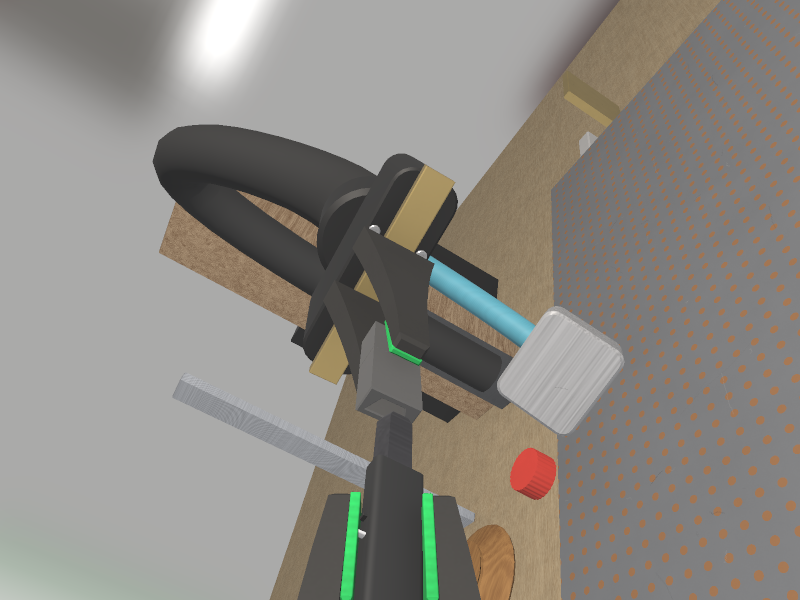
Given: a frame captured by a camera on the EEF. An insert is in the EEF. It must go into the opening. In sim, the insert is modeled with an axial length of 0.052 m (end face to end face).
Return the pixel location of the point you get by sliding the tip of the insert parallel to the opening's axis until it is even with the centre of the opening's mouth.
(398, 395)
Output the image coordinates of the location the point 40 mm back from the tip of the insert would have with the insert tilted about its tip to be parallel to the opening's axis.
(398, 564)
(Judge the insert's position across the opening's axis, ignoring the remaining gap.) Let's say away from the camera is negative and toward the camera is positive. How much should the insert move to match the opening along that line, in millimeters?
-4.7 mm
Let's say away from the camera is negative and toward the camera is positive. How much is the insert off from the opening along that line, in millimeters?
+4.7 mm
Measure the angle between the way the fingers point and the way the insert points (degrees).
2°
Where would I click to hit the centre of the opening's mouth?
(388, 410)
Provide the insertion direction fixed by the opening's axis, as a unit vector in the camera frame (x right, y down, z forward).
[0.00, -0.47, 0.88]
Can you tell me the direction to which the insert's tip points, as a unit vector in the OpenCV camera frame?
[0.03, -0.47, 0.88]
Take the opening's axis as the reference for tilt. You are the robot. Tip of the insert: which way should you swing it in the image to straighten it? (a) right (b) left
b
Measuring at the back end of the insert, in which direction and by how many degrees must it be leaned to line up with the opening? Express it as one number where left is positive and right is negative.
-2°
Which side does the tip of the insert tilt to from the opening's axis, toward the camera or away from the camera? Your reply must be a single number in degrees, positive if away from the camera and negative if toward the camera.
0
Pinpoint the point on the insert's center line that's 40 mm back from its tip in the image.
(390, 564)
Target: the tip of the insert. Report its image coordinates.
(398, 418)
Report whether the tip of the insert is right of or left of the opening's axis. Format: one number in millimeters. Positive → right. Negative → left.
2.3
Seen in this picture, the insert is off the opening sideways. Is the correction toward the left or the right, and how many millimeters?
Toward the left, 2.3 mm
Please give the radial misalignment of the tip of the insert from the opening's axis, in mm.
5.3 mm
